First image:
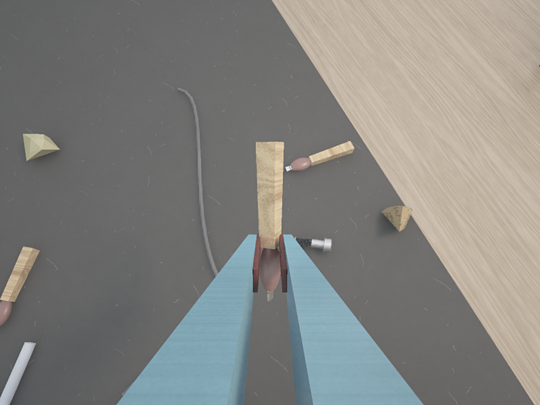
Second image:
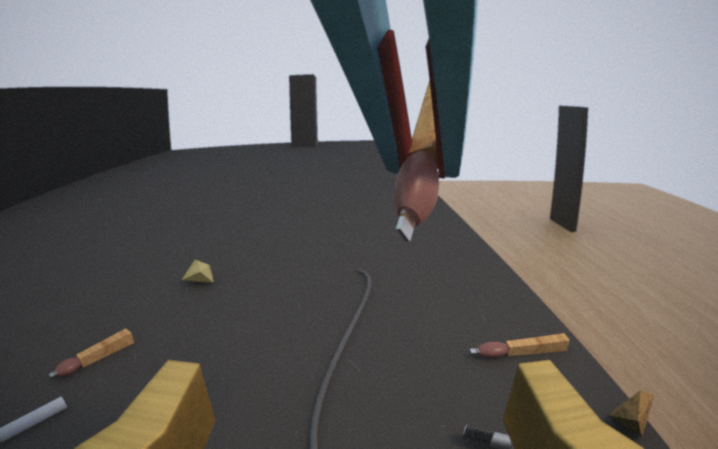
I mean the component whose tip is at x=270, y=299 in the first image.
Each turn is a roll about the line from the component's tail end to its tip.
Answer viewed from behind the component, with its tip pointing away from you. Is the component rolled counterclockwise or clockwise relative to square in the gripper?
clockwise
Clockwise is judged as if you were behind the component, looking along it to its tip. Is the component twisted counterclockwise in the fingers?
no
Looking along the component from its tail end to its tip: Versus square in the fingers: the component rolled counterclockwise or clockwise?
clockwise
